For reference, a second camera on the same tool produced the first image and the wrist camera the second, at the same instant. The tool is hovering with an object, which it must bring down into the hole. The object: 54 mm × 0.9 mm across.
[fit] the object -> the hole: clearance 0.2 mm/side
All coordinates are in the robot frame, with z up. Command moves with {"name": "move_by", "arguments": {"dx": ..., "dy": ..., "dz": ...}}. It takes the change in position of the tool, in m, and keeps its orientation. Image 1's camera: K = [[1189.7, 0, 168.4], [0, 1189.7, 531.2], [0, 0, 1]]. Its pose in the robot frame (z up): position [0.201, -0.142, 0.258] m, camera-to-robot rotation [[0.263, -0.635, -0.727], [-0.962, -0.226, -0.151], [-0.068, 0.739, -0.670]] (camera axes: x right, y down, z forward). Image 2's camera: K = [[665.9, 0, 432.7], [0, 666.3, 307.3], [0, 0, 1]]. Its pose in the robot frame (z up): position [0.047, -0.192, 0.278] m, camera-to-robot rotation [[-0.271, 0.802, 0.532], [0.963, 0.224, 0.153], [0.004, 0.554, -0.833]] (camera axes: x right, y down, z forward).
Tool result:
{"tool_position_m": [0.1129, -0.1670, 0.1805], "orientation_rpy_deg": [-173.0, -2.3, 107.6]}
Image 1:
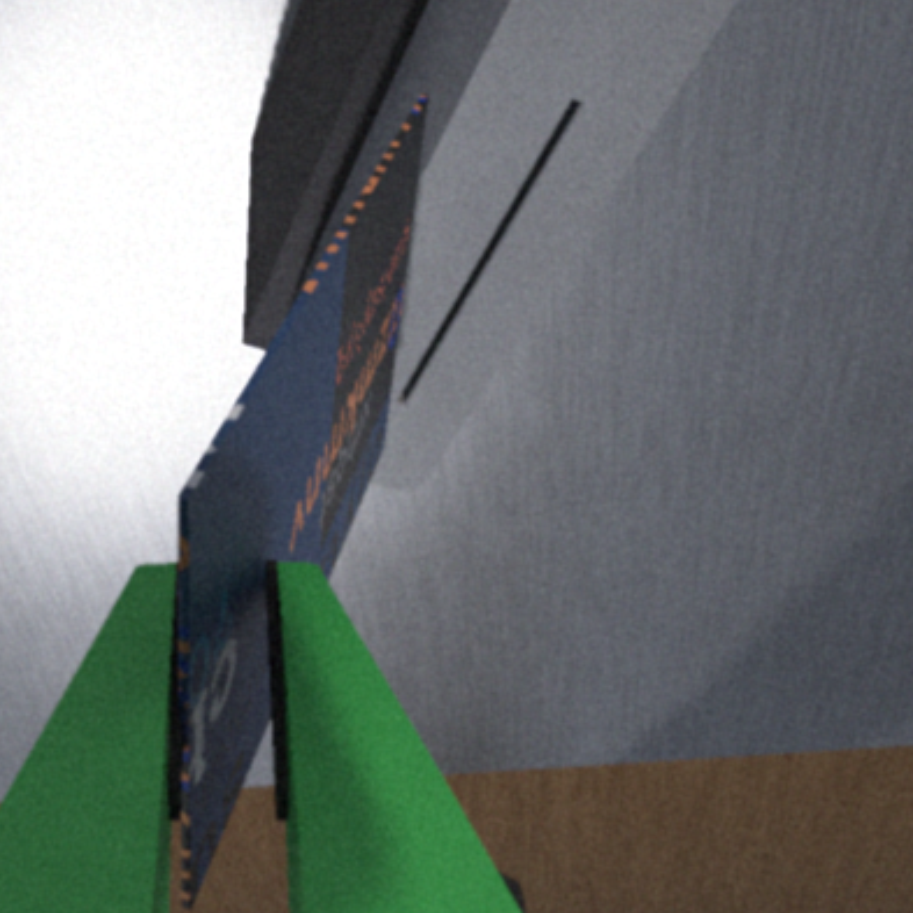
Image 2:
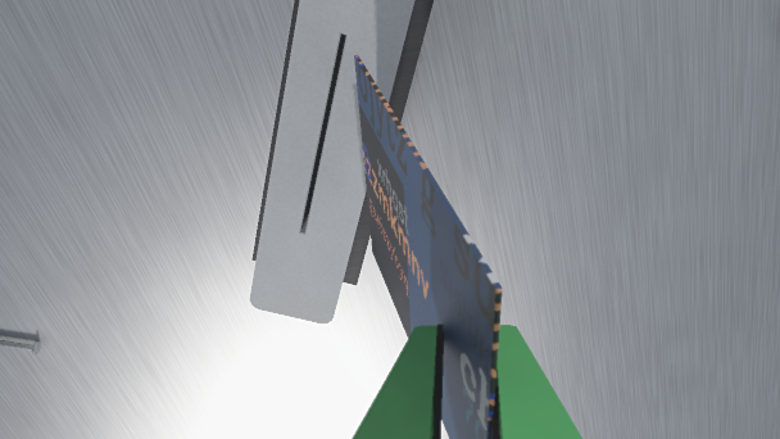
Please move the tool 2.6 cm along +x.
{"name": "move_by", "arguments": {"dx": 0.0260, "dy": 0.0000, "dz": 0.0000}}
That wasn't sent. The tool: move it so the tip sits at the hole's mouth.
{"name": "move_by", "arguments": {"dx": 0.0009, "dy": -0.0122, "dz": -0.0084}}
